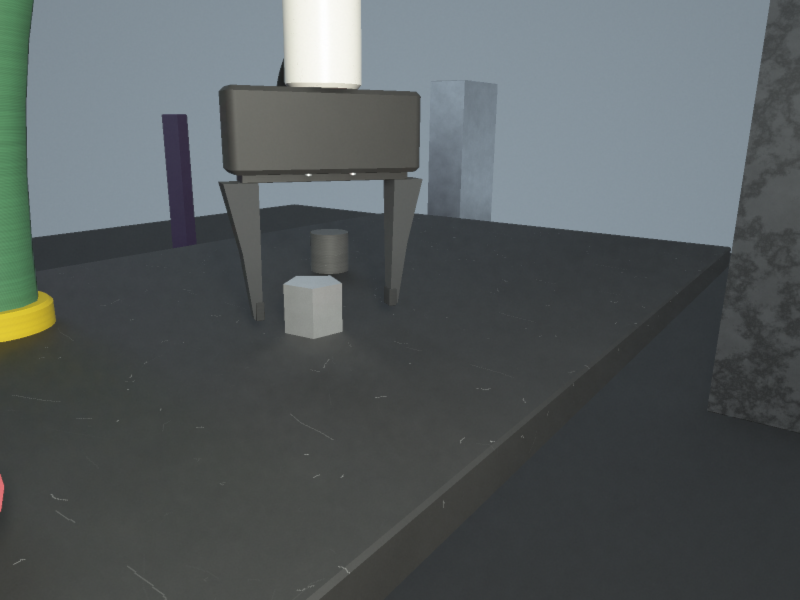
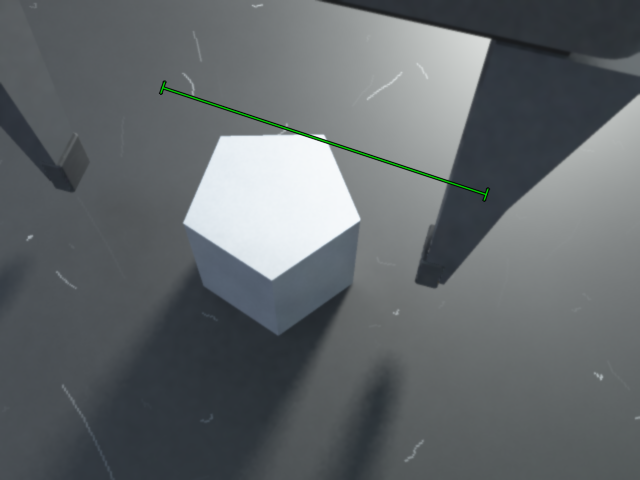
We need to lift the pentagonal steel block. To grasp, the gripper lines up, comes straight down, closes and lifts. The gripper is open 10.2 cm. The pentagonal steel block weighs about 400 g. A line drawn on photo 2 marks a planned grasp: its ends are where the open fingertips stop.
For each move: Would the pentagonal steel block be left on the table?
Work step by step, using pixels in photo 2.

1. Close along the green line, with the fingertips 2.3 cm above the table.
Open fingertips: (162, 87) and (486, 194)
Way in: clear.
Between the pads: nothing. They close 0.4 cm to the side of it.
Answer: Yes
